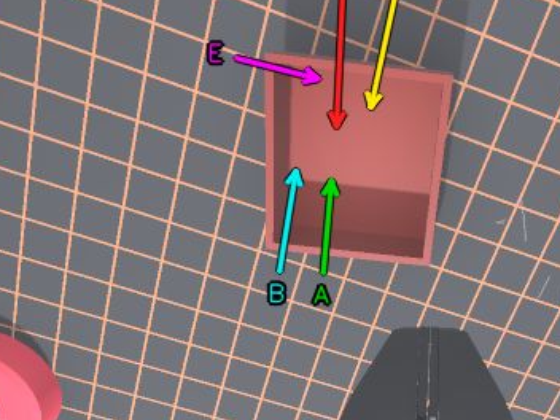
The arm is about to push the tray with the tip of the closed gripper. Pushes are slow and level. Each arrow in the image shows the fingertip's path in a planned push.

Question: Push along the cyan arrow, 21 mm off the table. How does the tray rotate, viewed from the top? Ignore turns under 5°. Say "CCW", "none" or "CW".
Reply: CW
